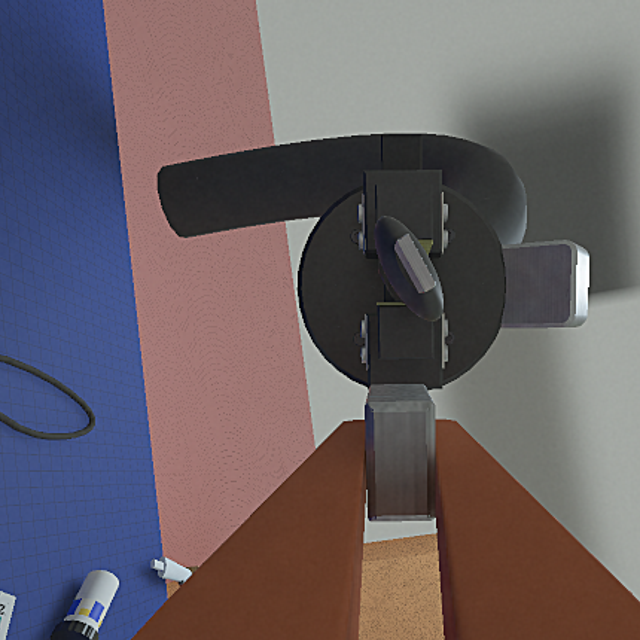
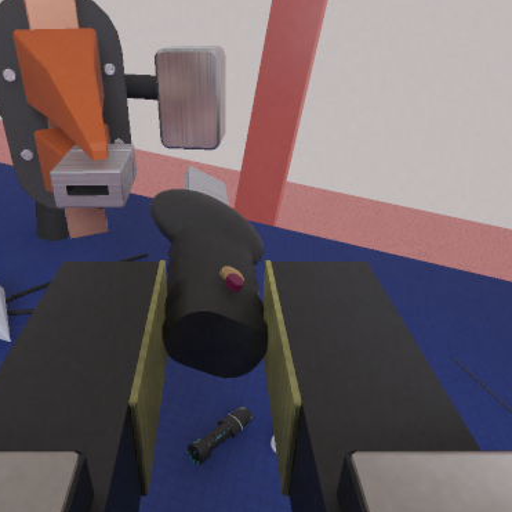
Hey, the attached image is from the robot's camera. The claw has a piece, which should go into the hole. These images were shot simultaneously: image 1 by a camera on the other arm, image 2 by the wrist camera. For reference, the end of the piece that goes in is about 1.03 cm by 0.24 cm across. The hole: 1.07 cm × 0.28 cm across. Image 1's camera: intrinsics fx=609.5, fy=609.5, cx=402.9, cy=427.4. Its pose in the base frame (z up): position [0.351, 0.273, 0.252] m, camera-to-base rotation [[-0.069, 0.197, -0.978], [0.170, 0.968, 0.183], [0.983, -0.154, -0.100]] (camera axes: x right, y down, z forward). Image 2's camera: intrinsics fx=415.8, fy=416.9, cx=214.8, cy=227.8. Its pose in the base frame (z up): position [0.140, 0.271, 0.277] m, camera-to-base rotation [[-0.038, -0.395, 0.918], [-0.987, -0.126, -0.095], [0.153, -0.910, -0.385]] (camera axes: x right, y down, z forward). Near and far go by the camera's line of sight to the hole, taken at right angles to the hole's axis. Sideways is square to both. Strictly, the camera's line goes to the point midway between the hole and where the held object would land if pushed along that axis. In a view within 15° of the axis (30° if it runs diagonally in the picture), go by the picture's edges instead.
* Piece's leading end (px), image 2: (205, 178)
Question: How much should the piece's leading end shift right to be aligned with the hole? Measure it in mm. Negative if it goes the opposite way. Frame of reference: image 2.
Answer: -26.9
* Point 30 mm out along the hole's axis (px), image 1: (395, 408)
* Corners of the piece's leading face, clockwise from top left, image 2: (189, 165), (224, 182), (220, 190), (185, 173)
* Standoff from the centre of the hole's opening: 1.8 mm
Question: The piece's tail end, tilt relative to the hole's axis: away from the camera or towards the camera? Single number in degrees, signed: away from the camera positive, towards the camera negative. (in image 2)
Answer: 1
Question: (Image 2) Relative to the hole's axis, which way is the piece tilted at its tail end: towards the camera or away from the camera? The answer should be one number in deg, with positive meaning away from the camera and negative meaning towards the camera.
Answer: 1
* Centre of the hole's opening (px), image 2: (87, 190)
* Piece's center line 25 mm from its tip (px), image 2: (208, 227)
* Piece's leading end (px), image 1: (416, 263)
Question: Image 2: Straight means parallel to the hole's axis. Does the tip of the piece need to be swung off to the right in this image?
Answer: Yes.
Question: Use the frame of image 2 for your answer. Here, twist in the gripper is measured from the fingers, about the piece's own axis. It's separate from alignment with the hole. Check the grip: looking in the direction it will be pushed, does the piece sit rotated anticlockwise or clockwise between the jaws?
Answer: It sits rotated clockwise between the jaws.
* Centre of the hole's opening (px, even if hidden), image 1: (398, 432)
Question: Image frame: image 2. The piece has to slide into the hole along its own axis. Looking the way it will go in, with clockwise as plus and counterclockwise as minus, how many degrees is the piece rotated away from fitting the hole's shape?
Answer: +29°
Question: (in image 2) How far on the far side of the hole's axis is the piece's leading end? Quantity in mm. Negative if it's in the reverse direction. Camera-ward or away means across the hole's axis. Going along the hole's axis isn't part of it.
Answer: -14.1
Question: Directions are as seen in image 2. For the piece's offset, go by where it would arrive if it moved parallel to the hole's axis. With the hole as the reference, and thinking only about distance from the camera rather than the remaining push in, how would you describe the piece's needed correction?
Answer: Further from the camera
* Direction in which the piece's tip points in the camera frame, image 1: [0.04, 0.21, -0.98]
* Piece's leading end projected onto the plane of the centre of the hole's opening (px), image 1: (417, 262)
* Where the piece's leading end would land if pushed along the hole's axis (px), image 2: (205, 175)
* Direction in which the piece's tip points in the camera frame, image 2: [-0.05, -0.50, 0.87]
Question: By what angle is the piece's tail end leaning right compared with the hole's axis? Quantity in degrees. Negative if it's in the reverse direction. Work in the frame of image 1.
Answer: -1
